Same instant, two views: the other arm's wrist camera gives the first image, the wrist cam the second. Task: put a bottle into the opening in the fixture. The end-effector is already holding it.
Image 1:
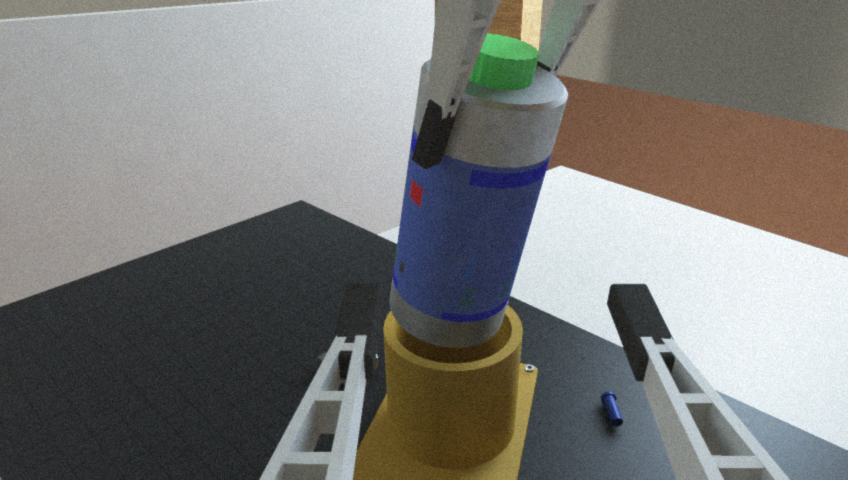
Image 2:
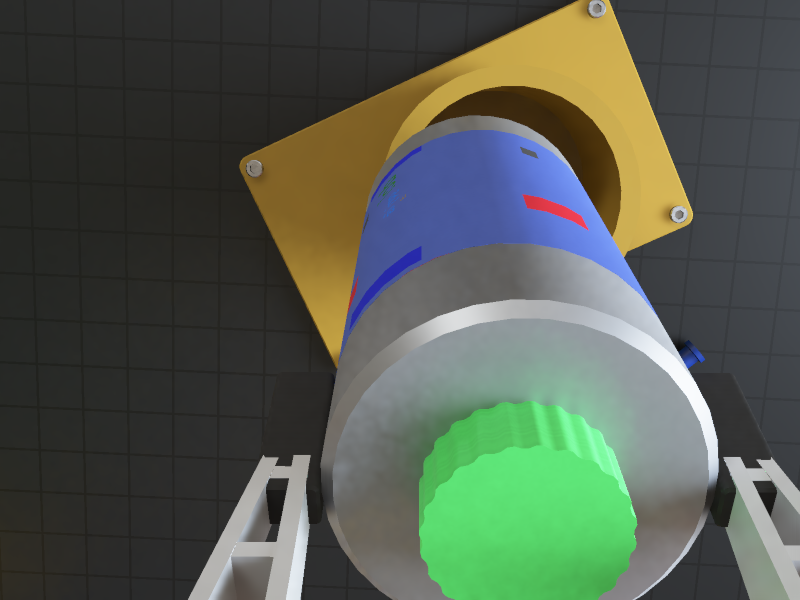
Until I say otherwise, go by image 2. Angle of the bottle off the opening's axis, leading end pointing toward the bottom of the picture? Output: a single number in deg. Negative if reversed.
-12
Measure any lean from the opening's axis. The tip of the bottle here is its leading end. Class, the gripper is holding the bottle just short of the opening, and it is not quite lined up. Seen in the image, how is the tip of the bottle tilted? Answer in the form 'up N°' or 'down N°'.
up 12°
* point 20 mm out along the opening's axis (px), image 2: x=517, y=205
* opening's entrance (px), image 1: x=452, y=325
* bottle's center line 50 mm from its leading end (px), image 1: x=462, y=231
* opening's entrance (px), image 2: x=510, y=199
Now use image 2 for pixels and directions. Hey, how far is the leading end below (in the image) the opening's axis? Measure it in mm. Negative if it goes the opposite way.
4.7
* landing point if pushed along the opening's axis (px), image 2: x=469, y=214
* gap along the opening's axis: 20.0 mm
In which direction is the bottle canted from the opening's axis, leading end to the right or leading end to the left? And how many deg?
right, 1°
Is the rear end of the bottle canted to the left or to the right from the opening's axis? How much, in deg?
left, 1°
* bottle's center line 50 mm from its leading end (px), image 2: x=485, y=291
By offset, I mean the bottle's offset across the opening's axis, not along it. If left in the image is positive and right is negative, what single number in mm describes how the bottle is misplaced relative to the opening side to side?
+12.0 mm
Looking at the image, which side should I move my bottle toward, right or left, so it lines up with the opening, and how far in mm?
Right, 12.0 mm
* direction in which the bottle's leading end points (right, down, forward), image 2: [0.02, -0.39, 0.92]
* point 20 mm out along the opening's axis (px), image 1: x=453, y=295
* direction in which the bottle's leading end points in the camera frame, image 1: [-0.14, 0.81, 0.57]
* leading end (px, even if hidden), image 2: x=474, y=222
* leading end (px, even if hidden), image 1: x=446, y=308
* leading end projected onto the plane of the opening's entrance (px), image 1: x=445, y=338
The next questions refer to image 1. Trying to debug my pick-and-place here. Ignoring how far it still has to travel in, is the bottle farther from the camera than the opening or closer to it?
Closer
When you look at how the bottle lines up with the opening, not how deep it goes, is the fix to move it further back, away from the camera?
Yes
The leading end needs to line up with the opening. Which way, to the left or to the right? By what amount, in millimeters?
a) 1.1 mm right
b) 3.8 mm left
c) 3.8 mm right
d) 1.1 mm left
c
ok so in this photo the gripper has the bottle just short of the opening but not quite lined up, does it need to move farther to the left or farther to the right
farther to the right
